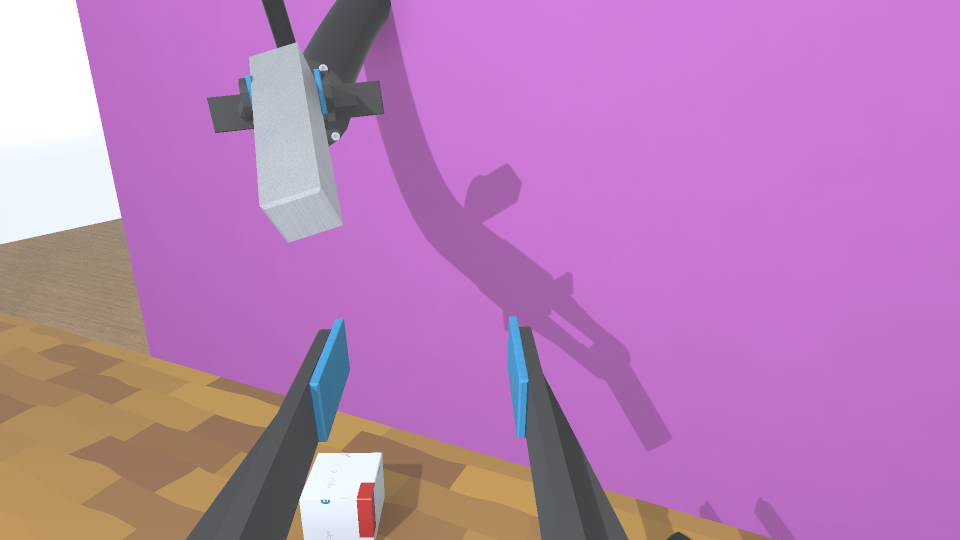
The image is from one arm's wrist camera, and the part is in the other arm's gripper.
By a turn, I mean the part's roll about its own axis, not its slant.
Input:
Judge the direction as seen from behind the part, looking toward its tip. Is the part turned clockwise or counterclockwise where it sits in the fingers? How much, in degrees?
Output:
13° clockwise

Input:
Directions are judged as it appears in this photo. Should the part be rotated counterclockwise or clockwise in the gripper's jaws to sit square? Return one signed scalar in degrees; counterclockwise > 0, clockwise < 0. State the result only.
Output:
-13

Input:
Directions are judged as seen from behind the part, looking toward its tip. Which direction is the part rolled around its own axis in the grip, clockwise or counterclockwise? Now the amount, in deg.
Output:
13° clockwise
